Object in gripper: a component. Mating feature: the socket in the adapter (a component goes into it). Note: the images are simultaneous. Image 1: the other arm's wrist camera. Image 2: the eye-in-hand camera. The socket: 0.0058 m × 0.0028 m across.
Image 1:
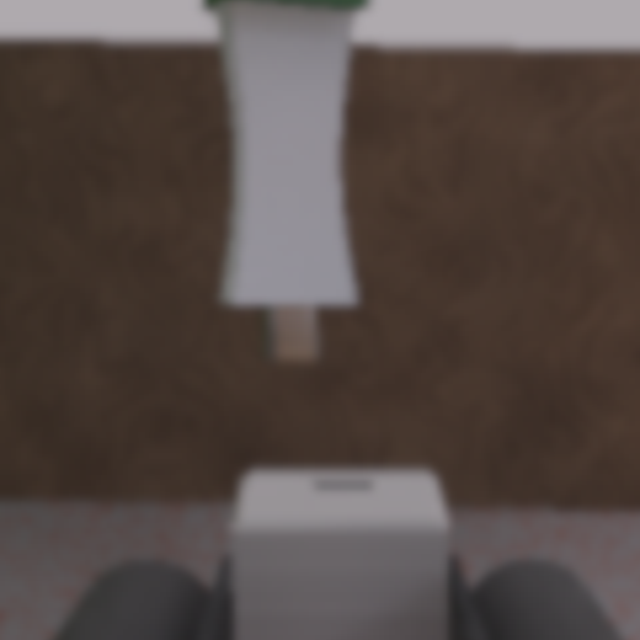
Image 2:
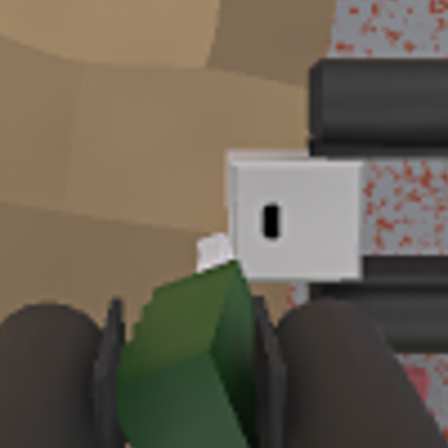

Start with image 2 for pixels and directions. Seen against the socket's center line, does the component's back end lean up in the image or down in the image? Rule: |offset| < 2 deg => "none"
none
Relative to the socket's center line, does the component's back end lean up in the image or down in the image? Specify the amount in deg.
0 deg
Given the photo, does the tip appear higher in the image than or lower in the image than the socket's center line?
lower
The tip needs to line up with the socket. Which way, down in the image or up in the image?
up
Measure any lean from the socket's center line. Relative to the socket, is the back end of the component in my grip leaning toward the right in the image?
No
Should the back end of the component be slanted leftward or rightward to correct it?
It should be slanted rightward.
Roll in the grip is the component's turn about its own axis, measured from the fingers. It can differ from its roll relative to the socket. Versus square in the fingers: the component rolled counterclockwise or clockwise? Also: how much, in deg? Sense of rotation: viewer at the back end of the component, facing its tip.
Can't tell exactly from this view: somewhere between 4 deg clockwise and 28 deg counterclockwise. A closer look or another angle would help.
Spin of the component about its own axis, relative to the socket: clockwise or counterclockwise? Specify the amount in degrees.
Can't tell exactly from this view: probably between 5 deg counterclockwise and 37 deg counterclockwise. I'd look again from closer, or from another side.
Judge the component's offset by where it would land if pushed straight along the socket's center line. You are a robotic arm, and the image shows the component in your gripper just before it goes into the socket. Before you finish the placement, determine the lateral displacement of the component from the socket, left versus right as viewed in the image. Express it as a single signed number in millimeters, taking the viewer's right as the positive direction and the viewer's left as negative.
-7.1 mm
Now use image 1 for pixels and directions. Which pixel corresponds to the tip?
(290, 360)
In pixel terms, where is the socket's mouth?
(343, 484)
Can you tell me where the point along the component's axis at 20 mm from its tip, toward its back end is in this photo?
(287, 139)
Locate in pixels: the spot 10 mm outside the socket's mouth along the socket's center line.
(342, 378)
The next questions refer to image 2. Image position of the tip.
(229, 267)
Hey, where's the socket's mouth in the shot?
(271, 221)
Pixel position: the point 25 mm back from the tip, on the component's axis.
(216, 307)
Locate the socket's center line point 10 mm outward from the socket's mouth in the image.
(276, 233)
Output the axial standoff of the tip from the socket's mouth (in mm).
10.5
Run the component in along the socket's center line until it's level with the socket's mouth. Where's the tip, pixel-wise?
(226, 253)
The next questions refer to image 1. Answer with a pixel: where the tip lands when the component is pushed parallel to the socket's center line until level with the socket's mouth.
(292, 468)
